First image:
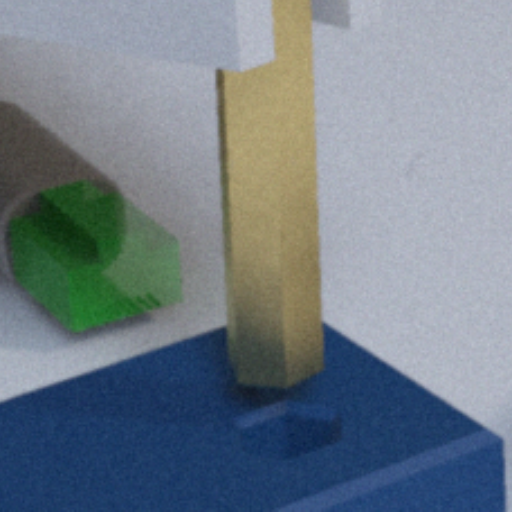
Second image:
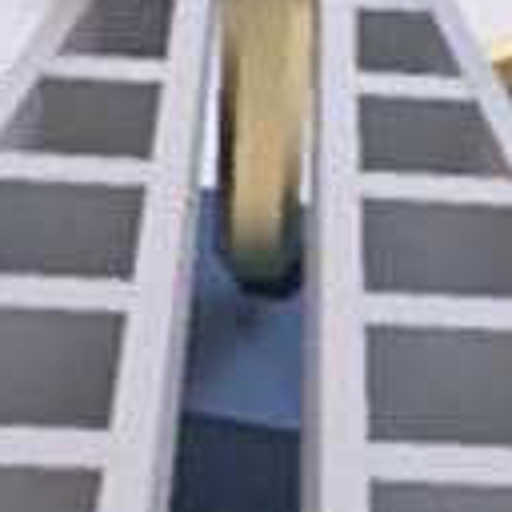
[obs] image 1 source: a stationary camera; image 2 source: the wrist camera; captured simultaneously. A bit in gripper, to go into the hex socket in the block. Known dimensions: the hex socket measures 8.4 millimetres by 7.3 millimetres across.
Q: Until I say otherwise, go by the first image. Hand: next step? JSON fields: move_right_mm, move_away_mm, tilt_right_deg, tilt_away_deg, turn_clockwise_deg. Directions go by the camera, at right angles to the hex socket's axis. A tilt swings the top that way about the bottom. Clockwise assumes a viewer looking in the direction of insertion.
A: {"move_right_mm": 0.5, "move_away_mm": -3.1, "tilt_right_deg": -1, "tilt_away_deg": 0, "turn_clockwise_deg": 10}
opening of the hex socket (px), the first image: (286, 429)
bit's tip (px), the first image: (276, 370)
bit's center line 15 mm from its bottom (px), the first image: (269, 201)
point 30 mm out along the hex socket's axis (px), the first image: (264, 84)
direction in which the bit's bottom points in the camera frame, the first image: [-0.01, 0.95, 0.32]
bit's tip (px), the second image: (255, 256)
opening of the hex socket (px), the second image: (270, 267)
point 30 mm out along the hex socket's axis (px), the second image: (288, 8)
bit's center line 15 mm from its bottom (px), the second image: (261, 127)
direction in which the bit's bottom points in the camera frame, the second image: [-0.08, 0.85, 0.52]
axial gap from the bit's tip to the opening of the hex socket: 4 mm
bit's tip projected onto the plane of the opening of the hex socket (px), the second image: (253, 286)
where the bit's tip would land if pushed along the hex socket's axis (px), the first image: (279, 411)
